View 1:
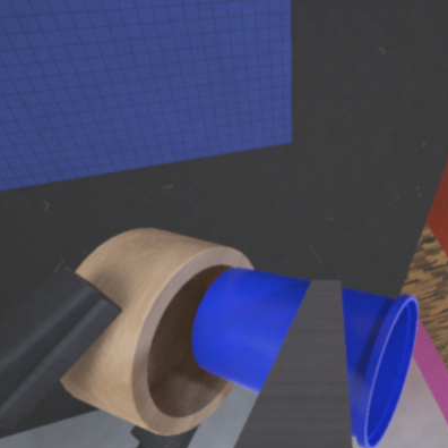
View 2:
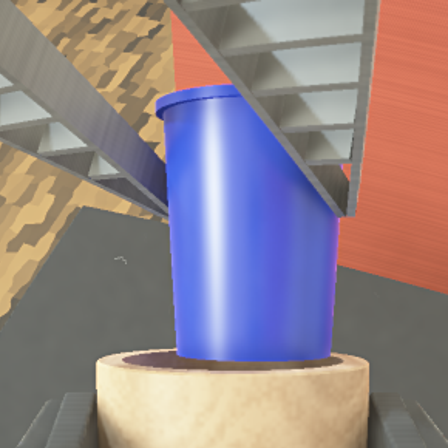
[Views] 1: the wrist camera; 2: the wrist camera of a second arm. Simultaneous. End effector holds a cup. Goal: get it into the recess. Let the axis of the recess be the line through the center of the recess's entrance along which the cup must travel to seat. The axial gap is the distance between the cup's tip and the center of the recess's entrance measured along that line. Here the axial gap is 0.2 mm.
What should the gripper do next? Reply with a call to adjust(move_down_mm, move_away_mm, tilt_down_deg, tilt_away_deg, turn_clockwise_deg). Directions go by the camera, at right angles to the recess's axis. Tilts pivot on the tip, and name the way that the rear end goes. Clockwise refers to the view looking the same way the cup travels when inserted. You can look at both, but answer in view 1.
adjust(6.9, -5.7, 0, 0, 0)
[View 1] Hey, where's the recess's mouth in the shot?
(207, 340)
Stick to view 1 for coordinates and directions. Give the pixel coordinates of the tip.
(229, 319)
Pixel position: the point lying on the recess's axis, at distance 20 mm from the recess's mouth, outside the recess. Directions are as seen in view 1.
(274, 363)
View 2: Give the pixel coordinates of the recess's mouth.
(232, 358)
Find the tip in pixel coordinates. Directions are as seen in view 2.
(253, 353)
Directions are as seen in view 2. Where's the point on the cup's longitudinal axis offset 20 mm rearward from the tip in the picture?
(254, 248)
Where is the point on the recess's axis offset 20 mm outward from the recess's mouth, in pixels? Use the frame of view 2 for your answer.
(233, 247)
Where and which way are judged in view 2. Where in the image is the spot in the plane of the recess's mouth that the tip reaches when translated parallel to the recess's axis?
(253, 354)
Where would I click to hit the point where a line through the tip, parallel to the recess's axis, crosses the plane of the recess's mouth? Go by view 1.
(228, 319)
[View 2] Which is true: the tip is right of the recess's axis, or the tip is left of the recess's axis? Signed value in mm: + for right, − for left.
3.8
